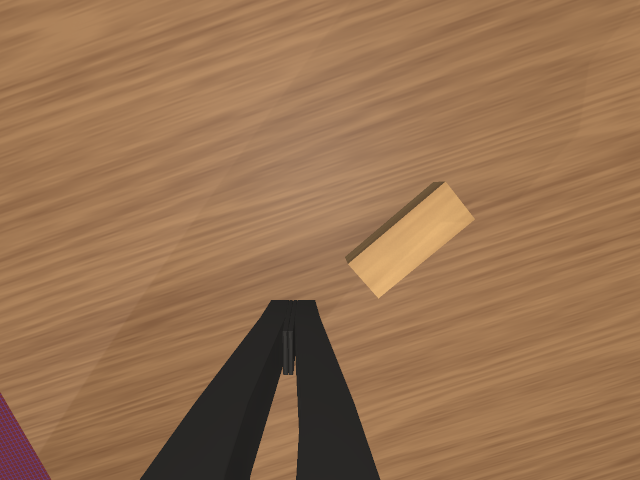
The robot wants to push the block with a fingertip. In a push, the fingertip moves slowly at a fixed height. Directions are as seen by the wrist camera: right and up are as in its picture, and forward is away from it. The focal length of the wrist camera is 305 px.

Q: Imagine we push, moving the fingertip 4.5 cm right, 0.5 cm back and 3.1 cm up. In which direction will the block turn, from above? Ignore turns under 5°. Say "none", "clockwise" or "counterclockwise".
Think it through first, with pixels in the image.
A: The push goes from (293, 317) to (381, 258).
In the image, it goes mostly right.
The center of mass is at (406, 239).
The push's line passes through the center of mass.
Pushing right, through the center of mass, slides it with almost no turn.
Answer: none
